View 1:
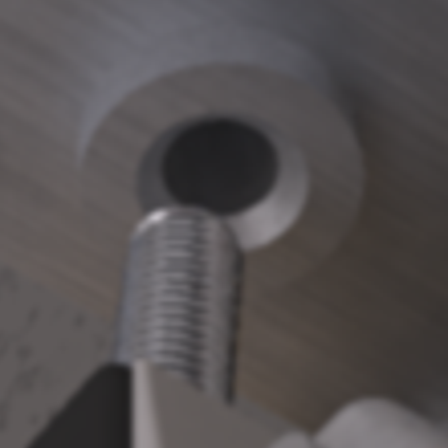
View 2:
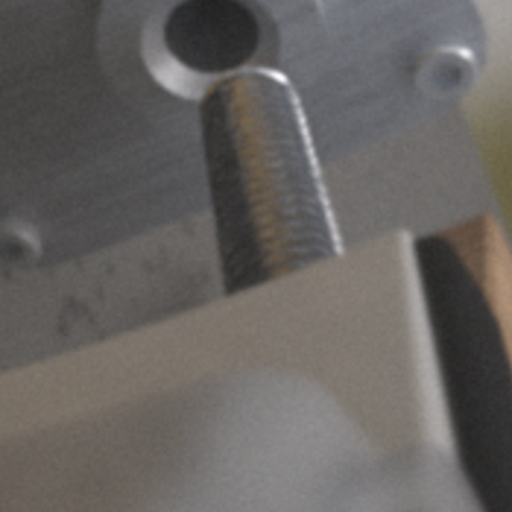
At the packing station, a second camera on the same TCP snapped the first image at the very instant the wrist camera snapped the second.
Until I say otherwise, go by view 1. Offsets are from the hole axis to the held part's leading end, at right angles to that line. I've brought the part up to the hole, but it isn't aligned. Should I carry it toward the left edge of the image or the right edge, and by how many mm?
The right edge, 2.8 mm

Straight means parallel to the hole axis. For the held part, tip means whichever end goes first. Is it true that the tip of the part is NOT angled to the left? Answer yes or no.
yes

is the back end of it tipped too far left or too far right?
left

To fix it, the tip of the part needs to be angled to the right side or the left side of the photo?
It needs to be angled to the left side.

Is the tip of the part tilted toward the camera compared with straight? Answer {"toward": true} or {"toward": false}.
{"toward": false}

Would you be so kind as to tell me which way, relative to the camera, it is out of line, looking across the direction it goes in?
Toward the camera
